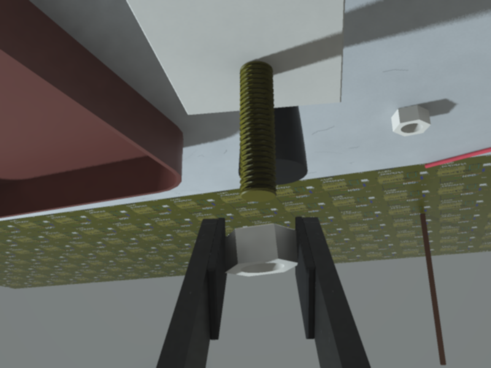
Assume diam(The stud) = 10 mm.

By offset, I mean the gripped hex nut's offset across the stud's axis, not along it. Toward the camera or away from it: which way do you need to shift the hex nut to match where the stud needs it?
Away
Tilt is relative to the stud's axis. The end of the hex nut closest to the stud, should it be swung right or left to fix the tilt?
It should be swung right.
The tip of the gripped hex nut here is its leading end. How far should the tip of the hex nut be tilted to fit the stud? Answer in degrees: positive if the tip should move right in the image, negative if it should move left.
+4.9°
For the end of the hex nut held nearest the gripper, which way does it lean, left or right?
right
